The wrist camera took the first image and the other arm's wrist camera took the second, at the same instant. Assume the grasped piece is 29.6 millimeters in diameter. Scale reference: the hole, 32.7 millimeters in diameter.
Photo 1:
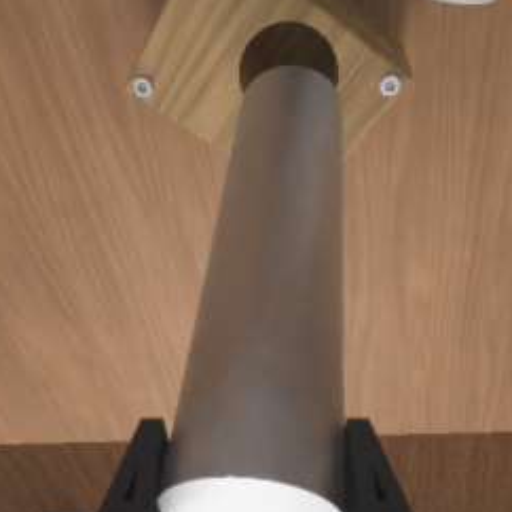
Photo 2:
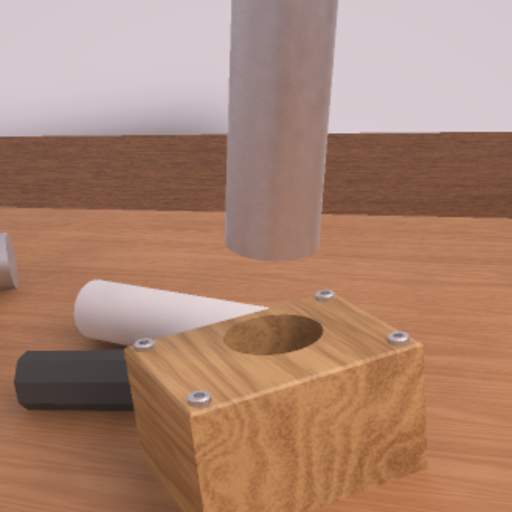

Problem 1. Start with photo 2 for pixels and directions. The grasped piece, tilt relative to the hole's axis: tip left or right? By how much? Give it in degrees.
left, 8°
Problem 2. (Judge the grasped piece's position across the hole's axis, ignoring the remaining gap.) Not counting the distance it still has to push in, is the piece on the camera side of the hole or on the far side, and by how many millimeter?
On the far side, 1.5 mm.
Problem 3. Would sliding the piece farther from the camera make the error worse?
Yes
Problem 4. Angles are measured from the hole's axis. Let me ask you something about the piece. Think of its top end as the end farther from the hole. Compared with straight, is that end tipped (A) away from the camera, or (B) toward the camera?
B
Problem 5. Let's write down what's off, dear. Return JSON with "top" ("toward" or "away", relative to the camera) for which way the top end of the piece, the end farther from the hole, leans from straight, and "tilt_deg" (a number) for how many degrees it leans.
{"top": "toward", "tilt_deg": 5}
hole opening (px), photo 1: (288, 75)
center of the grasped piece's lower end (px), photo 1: (291, 115)
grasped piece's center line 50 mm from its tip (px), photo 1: (279, 231)
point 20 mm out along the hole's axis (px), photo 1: (284, 97)
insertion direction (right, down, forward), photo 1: [0.10, -0.65, 0.76]
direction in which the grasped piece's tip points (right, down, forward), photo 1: [0.10, -0.76, 0.64]
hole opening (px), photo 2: (273, 333)
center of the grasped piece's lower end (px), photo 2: (271, 242)
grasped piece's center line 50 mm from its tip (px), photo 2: (280, 80)
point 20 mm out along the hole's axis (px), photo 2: (267, 276)
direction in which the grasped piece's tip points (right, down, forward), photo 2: [-0.05, 0.86, 0.50]
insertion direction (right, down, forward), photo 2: [0.09, 0.90, 0.43]
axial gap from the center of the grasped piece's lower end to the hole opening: 30.5 mm
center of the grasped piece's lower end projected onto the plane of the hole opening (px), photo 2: (280, 331)
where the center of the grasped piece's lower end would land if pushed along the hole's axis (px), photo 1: (295, 79)
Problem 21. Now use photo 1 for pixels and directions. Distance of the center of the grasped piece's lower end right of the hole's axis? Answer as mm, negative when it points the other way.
2.7
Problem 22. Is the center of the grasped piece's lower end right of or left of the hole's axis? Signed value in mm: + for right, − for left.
2.7
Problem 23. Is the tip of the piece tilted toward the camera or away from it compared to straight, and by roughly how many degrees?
Toward the camera, 9°
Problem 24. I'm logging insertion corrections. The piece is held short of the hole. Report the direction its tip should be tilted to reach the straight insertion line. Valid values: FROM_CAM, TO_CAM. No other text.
FROM_CAM
